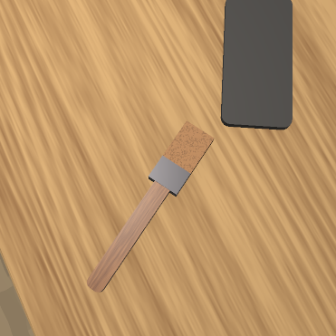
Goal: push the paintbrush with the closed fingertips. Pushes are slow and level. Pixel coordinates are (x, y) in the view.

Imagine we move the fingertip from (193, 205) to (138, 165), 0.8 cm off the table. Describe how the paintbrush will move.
It slides, and turns counterclockwise by about 30° (seen from above).

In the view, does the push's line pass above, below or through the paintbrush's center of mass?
Above it

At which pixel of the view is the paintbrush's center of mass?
(156, 195)

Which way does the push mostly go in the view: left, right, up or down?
left
